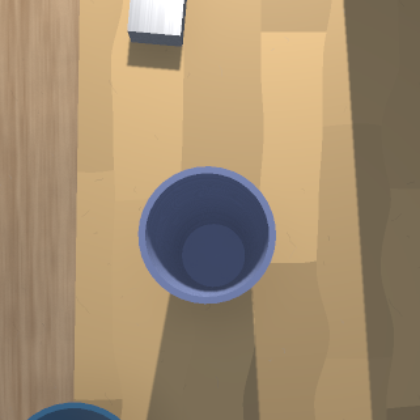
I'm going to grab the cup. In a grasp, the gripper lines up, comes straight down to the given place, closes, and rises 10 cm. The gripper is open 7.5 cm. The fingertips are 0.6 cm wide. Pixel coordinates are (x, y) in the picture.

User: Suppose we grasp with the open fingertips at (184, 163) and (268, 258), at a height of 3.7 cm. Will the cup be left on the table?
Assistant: Yes.
